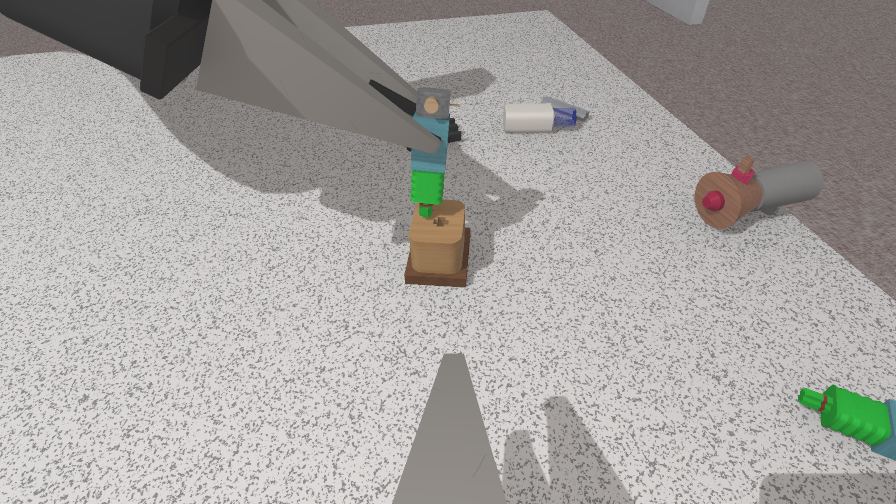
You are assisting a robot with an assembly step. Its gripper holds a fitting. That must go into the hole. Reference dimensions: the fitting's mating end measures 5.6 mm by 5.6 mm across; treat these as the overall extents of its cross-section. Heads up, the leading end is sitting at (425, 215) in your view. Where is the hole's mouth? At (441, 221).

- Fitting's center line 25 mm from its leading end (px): (429, 159)
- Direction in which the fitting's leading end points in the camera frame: [-0.09, 0.87, 0.48]
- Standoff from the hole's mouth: 1 mm
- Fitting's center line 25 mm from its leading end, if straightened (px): (422, 166)
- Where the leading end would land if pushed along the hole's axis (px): (425, 217)
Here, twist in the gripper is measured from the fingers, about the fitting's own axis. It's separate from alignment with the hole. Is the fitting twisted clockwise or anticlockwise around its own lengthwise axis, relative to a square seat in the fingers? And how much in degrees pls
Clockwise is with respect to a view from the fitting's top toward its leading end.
Can't tell exactly from this view: somewhere between 7 deg clockwise and 21 deg anticlockwise. A closer look or another angle would help.
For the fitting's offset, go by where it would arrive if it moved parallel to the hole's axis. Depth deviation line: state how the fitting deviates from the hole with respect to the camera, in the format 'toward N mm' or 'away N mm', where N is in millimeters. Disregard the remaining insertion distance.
away 3 mm
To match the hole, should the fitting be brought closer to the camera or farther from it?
Closer
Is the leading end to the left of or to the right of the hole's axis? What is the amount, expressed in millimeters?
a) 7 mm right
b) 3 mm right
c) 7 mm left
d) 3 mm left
c
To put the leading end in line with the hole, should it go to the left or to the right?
Right
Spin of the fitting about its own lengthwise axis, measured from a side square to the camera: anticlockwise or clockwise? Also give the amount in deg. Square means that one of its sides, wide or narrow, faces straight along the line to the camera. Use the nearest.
Can't tell exactly from this view: probably between 12 deg clockwise and 17 deg anticlockwise. A closer look or another angle would help.
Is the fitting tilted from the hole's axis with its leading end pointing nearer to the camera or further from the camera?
Nearer
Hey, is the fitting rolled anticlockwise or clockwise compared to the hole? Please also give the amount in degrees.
Unclear from this view: probably between 8 deg clockwise and 21 deg anticlockwise. A closer look or another angle would help.
